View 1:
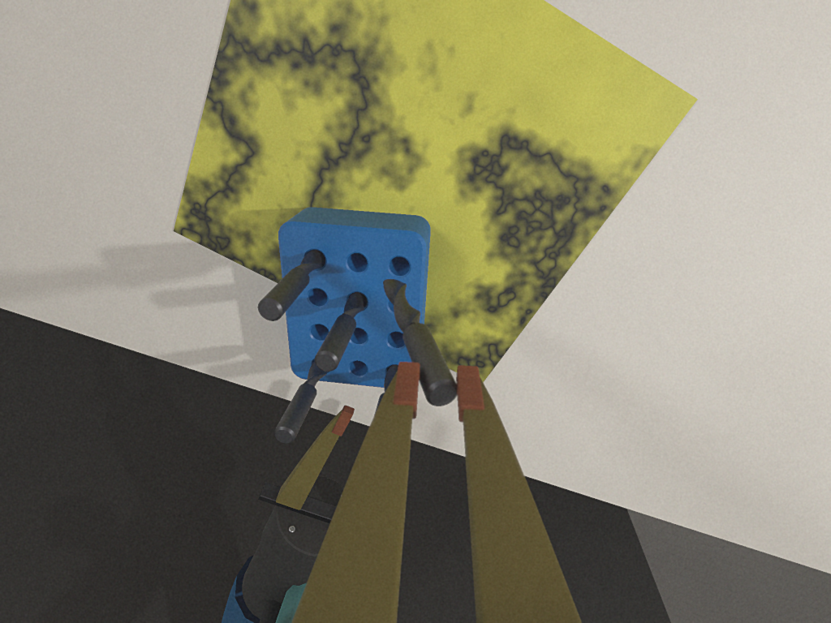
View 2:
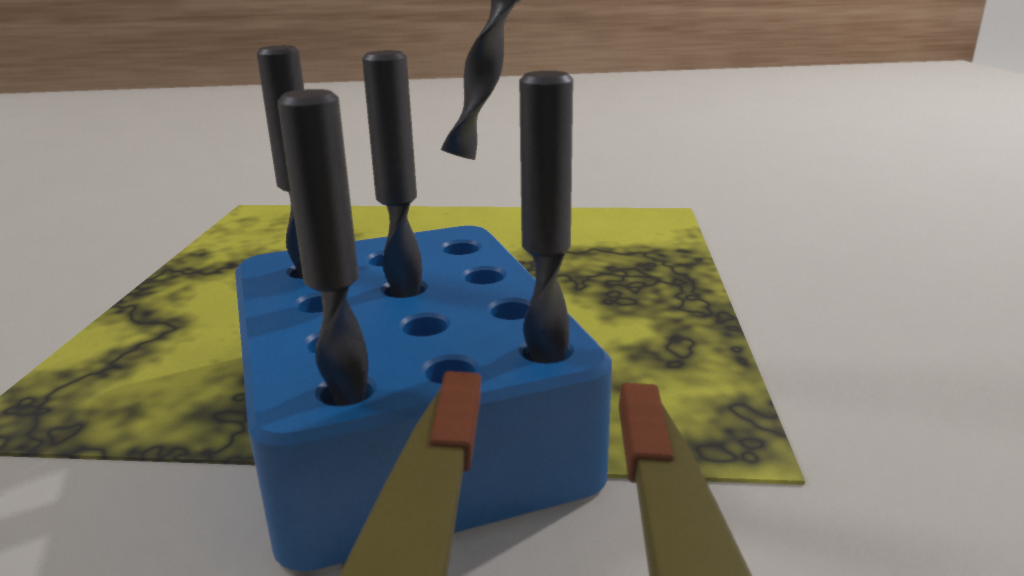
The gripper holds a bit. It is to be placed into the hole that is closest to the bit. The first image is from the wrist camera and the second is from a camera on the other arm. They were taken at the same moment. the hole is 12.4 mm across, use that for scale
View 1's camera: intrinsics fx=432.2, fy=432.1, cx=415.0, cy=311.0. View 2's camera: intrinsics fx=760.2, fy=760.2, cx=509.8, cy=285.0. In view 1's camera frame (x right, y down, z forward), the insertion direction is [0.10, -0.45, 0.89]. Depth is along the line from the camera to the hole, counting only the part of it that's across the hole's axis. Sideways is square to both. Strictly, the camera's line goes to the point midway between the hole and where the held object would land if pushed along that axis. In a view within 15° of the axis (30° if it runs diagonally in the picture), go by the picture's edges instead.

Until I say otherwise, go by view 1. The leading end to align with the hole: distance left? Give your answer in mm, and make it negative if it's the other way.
0

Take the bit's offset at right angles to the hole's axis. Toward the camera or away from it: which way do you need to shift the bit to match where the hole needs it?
Away

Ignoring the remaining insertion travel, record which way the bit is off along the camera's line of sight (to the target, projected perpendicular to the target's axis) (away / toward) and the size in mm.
Toward, 3 mm

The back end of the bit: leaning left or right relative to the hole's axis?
Right

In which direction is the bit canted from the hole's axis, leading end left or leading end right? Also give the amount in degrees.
Left, 19°
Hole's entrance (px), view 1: [399, 266]
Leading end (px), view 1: [393, 283]
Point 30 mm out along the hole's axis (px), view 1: [391, 286]
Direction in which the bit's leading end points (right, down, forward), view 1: [-0.23, -0.47, 0.85]
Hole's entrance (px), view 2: [460, 246]
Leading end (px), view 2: [458, 154]
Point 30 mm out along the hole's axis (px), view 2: [456, 162]
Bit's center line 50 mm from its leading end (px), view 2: [502, 0]
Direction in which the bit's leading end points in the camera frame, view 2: [-0.30, 0.90, 0.32]
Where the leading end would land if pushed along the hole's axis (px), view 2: [462, 243]
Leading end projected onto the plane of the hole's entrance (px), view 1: [401, 263]

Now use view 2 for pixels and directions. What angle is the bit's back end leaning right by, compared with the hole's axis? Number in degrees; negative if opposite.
19

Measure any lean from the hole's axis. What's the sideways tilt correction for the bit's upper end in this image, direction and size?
Left, 19°
